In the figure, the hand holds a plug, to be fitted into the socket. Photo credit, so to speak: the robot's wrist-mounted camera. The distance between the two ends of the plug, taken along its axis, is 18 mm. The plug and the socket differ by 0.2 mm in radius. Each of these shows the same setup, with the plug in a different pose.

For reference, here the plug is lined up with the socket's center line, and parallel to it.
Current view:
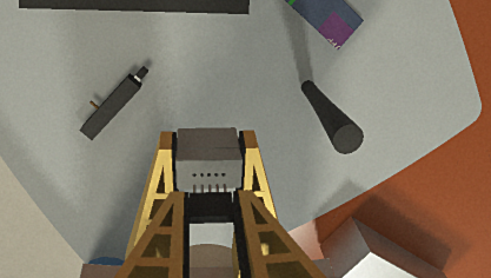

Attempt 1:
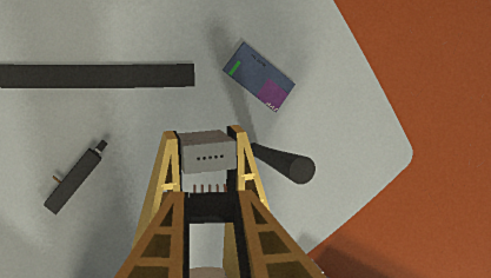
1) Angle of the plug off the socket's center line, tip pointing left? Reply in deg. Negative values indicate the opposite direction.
-11.6
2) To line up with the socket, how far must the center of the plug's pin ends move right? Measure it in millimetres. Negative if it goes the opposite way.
+9
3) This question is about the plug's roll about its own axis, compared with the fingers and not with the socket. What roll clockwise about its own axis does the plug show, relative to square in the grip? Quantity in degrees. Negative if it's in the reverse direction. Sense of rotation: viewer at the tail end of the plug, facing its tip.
0.0
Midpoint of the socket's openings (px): (210, 157)

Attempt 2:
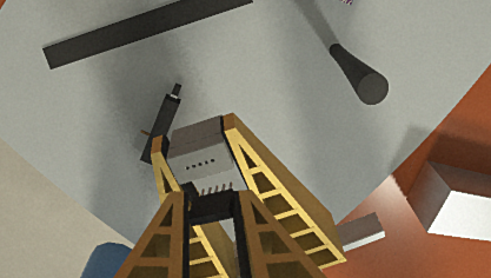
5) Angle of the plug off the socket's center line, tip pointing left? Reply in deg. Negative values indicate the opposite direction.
-7.2
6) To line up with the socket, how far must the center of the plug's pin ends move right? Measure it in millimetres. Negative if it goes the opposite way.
-7
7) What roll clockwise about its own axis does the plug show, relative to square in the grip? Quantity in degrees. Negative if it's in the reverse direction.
-21.6
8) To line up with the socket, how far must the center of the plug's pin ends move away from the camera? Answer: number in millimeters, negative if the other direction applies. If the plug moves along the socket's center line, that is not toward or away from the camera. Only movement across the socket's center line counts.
+3
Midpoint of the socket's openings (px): (200, 164)

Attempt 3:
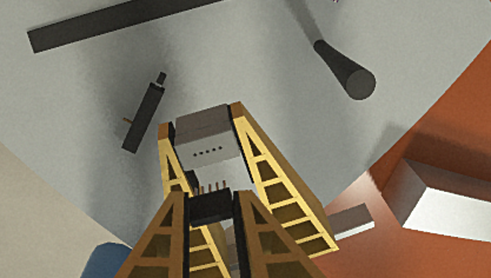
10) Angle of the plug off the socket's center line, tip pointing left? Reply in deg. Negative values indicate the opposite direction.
+0.1
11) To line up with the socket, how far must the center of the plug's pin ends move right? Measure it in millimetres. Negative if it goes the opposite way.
0
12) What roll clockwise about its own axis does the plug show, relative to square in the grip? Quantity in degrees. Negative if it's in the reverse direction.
-17.6
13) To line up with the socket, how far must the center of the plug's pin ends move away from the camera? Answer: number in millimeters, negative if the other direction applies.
0
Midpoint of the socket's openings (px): (207, 151)

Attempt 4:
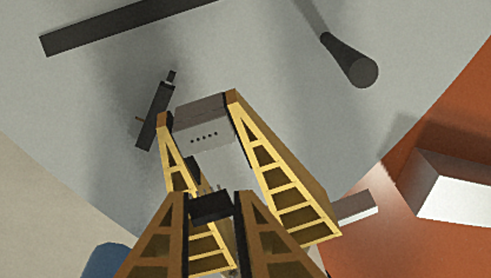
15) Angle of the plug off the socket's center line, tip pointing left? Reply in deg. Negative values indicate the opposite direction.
+9.7
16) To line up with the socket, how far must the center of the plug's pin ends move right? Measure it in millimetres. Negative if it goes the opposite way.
0
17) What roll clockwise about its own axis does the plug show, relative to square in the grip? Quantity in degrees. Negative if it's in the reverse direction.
-14.4
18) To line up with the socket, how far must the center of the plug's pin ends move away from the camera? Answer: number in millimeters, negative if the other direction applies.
-4
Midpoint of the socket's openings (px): (203, 137)

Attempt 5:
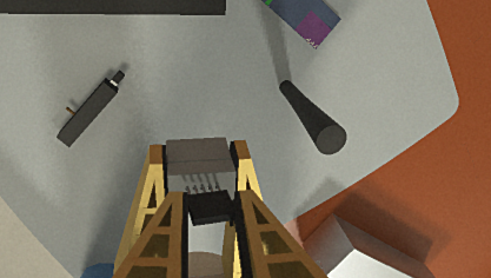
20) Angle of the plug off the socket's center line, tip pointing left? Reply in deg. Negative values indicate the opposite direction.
+6.7
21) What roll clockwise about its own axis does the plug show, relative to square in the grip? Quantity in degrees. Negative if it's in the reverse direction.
+0.8
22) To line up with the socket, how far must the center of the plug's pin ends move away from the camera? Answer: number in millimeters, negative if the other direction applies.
+2
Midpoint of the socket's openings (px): (202, 188)

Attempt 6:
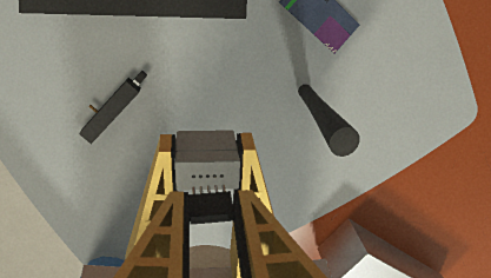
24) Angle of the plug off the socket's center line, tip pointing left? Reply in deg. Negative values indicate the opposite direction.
+1.5
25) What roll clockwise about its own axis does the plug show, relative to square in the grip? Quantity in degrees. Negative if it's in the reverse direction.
-3.3
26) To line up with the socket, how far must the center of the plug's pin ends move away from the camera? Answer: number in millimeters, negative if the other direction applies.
+2
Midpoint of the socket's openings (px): (207, 176)

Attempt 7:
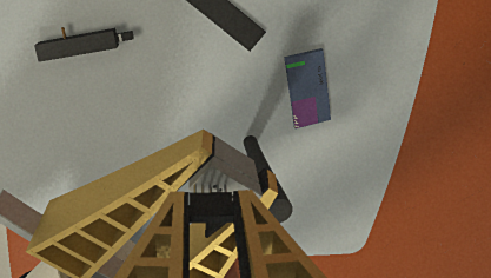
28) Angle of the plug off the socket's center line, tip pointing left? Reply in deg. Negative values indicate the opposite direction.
-0.5
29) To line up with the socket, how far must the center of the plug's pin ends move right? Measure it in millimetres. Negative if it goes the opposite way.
+5
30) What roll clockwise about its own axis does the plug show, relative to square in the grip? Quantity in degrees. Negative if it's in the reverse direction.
0.0
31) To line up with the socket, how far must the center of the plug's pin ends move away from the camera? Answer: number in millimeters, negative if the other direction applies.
+5
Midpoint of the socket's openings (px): (226, 193)
